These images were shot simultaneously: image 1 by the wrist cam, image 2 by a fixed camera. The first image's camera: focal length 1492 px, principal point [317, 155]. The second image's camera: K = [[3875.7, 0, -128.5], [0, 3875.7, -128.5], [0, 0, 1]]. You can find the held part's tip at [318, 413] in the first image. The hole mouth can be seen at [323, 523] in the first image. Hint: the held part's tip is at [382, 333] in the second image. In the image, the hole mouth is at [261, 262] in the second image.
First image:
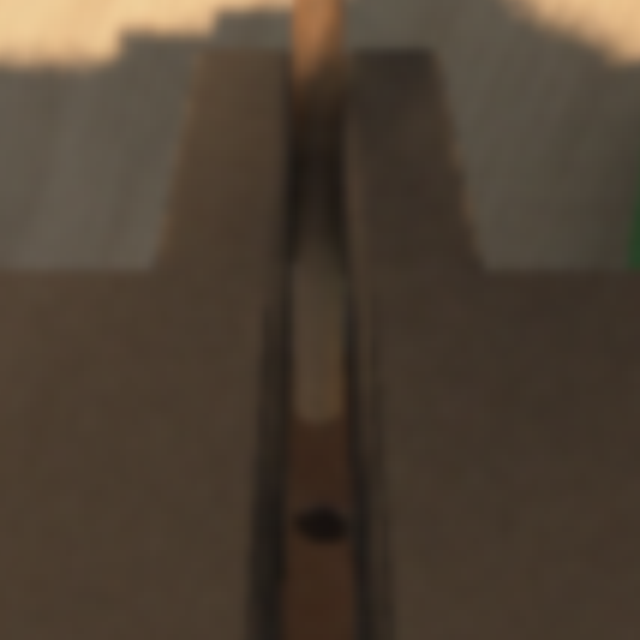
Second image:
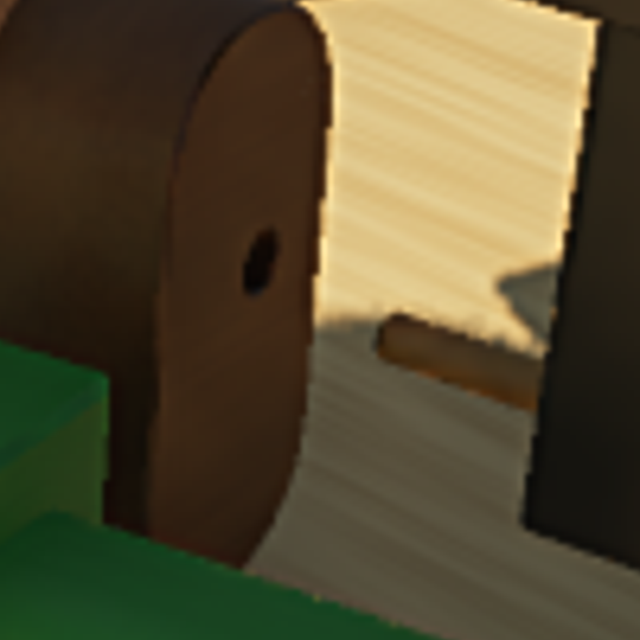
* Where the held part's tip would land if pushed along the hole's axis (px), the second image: [268, 296]
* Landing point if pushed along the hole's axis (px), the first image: [309, 496]

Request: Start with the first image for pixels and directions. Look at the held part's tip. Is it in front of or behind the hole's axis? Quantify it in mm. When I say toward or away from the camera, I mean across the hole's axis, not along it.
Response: Behind, 4 mm

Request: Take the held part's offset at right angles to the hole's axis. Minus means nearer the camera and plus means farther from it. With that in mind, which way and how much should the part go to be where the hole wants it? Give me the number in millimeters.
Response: -4 mm
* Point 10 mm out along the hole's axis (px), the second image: [364, 295]
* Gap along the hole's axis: 11 mm
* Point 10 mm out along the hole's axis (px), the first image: [332, 448]

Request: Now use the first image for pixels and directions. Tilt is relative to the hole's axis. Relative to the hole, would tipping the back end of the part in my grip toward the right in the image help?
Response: Yes

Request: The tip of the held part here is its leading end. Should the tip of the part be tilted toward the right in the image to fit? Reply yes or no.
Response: no
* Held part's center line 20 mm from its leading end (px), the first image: [318, 239]

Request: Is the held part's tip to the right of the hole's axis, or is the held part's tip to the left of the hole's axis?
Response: Left

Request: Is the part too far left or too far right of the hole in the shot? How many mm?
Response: Left, 2 mm

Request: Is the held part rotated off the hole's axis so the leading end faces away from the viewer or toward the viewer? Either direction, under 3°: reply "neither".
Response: Toward

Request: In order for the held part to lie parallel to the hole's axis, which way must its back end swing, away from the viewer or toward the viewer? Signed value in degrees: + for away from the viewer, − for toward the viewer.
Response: -4
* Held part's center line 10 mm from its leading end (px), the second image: [492, 371]

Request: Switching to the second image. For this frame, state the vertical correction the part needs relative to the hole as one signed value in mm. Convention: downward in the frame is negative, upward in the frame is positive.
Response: +3 mm

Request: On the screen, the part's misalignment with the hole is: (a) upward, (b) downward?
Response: (b) downward

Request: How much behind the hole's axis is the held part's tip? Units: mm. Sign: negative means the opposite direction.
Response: 3

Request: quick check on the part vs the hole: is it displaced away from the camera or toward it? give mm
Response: away from the camera, 3 mm
